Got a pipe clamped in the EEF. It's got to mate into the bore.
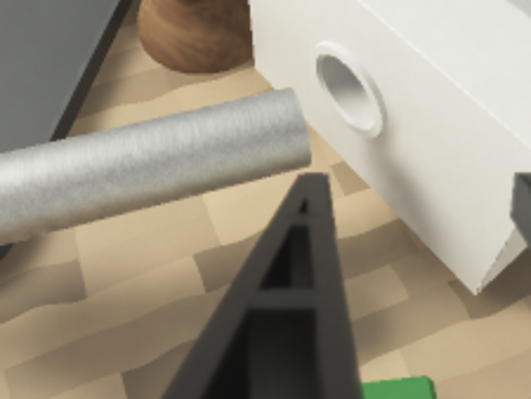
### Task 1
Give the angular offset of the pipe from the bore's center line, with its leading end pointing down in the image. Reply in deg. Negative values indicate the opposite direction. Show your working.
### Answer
Leading end at (299, 126)
50 mm back along its center line: (137, 166)
If it were straight, that would be at (161, 222)
The difference has a component of 61.2 px up in the image
At about 3.45 px/mm, that's 61.2 / 3.45 = 17.7 mm
Its rear end leans asin(17.7 / 50) = 21° that way, so its leading end points down in the image
So: +21

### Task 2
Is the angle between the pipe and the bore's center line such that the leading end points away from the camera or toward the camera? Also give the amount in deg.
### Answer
Toward, 10°
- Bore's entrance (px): (344, 92)
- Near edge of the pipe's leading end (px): (304, 120)
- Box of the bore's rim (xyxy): [318, 57, 371, 126]
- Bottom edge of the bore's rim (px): (367, 125)
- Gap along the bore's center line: 19.4 mm
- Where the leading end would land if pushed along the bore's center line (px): (346, 94)
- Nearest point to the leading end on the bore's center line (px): (297, 124)
